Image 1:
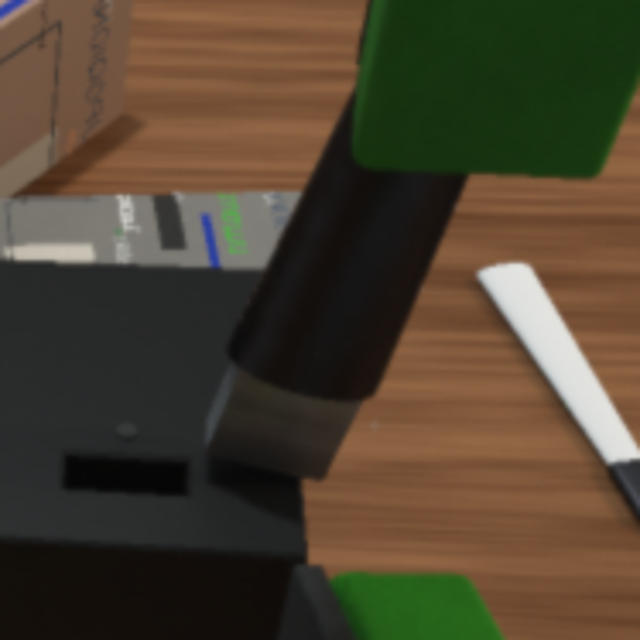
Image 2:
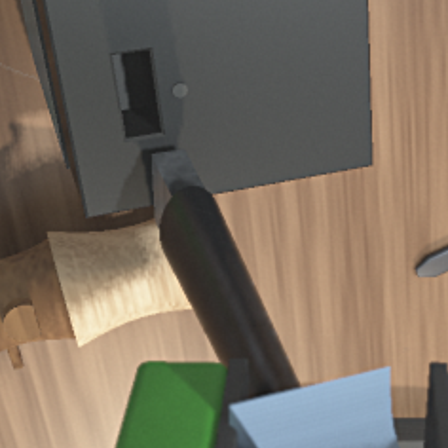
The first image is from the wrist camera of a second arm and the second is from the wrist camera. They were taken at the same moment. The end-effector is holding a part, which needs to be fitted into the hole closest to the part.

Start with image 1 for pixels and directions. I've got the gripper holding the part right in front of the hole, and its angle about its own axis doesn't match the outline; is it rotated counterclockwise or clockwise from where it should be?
It's rotated 3° clockwise from where it should be.
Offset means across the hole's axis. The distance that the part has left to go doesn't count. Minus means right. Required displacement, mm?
12.4 mm
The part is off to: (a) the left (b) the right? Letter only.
b
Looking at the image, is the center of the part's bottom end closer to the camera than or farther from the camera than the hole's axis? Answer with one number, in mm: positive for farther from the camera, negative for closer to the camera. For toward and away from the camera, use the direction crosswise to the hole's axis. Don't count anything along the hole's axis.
3.6
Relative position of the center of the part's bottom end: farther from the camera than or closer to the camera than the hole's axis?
farther
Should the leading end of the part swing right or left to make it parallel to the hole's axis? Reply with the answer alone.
right
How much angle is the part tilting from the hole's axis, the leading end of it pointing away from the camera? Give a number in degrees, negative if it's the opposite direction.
-5
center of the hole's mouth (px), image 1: (126, 472)
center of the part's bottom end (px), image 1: (262, 454)
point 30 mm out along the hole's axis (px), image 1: (156, 215)
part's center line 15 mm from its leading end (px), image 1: (320, 328)
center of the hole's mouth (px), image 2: (138, 95)
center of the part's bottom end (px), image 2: (168, 183)
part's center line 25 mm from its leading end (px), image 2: (224, 298)
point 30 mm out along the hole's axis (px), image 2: (183, 190)
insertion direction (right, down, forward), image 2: [-0.33, -0.55, 0.77]
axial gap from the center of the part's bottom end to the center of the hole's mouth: 1.5 mm
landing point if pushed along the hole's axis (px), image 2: (166, 179)
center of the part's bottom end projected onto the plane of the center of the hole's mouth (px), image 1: (260, 465)
